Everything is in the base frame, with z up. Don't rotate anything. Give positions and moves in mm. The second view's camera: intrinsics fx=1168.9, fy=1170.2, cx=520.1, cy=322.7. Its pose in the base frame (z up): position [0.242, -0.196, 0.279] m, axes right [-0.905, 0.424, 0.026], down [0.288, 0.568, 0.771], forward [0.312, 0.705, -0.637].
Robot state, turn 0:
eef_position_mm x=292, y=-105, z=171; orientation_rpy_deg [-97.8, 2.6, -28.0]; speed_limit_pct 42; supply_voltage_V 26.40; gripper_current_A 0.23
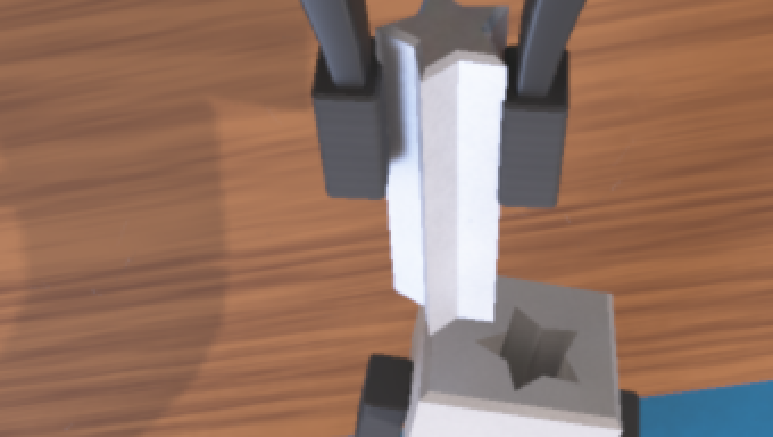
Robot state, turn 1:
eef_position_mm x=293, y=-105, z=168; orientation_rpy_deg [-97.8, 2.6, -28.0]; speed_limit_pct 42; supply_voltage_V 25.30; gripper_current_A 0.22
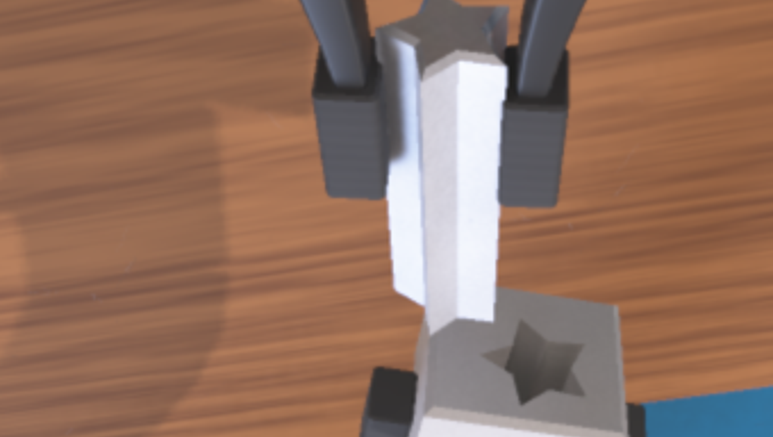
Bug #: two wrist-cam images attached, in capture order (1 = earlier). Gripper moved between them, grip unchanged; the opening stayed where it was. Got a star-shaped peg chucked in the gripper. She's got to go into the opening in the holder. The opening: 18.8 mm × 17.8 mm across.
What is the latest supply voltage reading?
25.30 V
